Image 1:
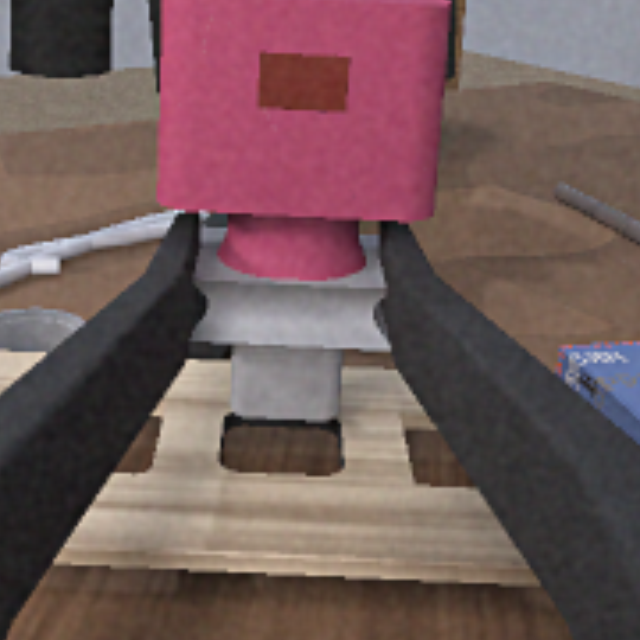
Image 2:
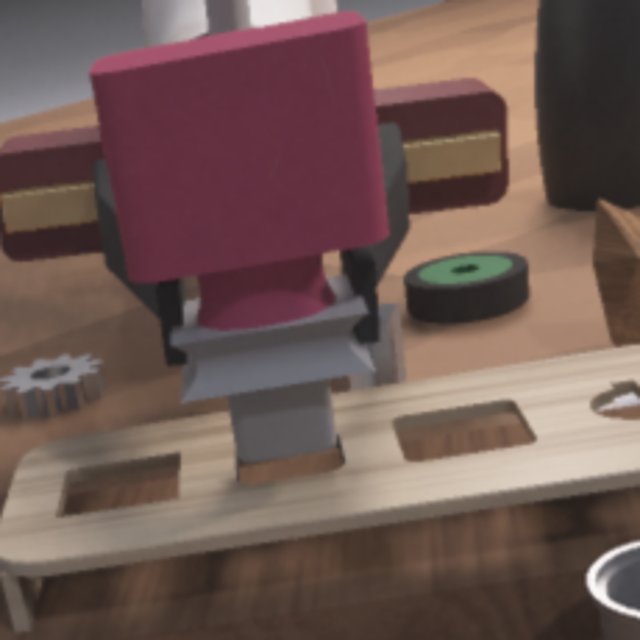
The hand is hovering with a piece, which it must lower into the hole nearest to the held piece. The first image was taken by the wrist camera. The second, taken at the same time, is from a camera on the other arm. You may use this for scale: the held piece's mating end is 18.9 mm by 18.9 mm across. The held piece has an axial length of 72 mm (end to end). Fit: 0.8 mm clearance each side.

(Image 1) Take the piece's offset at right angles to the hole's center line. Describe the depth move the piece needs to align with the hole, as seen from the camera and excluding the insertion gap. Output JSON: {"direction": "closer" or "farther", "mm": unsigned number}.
{"direction": "closer", "mm": 5.6}

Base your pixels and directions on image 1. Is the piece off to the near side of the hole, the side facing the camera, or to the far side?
far

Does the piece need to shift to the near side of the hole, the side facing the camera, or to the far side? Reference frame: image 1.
near
